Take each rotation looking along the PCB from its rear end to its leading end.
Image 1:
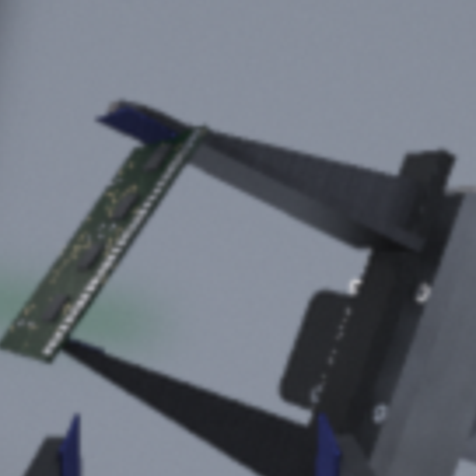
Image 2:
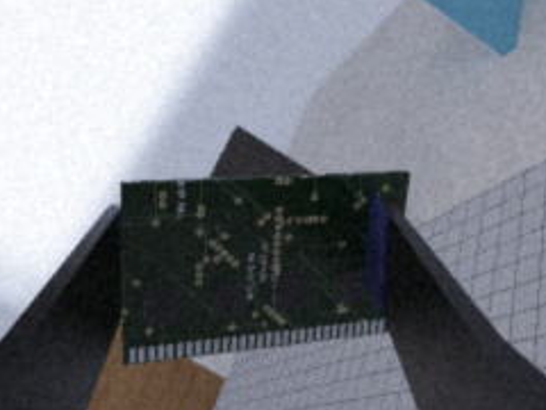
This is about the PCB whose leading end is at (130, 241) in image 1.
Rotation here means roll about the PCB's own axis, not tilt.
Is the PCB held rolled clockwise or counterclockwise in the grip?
Counterclockwise
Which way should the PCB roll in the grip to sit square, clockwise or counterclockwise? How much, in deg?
Clockwise, 16°
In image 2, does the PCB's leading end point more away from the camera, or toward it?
Away
